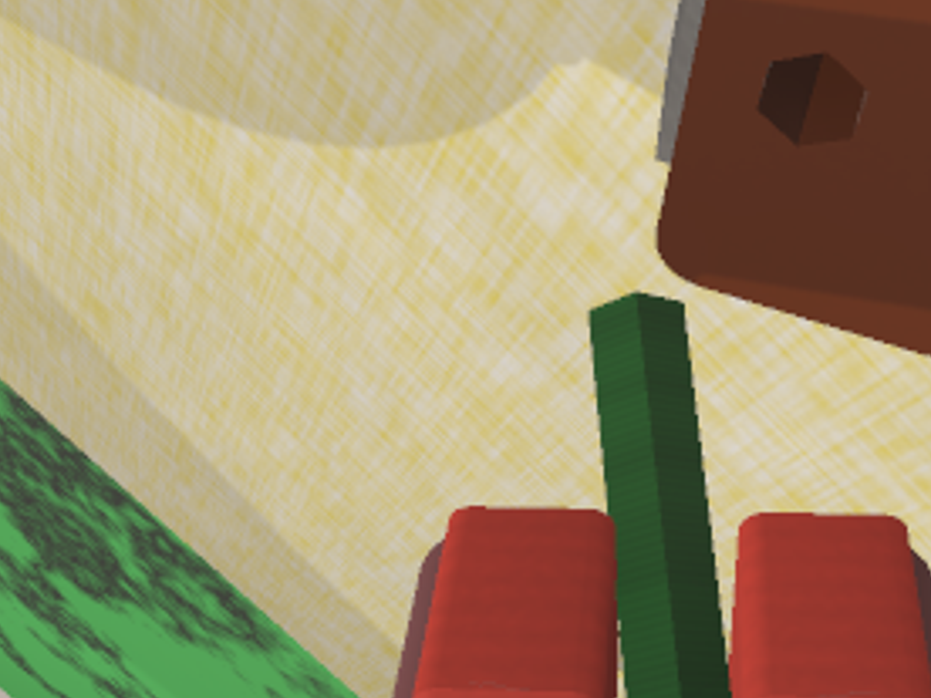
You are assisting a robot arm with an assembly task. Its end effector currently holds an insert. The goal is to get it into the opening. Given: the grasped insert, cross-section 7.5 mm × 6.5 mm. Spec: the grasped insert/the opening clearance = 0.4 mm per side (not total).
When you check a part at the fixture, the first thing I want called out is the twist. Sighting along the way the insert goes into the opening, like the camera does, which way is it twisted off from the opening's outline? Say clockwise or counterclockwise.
counterclockwise

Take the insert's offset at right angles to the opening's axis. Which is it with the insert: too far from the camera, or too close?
Too far from the camera, 5.8 mm.

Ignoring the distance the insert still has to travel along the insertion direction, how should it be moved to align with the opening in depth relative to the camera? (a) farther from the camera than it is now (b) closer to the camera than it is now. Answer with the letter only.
b

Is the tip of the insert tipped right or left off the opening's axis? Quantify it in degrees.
22° left

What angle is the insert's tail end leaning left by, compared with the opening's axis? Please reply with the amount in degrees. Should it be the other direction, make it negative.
-22

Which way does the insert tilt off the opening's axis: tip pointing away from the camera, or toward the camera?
toward
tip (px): (636, 320)
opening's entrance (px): (811, 101)
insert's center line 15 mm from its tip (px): (658, 522)
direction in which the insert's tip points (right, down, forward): [-0.10, -0.96, 0.28]
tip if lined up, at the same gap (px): (755, 297)
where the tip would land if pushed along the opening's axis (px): (699, 132)
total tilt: 23°
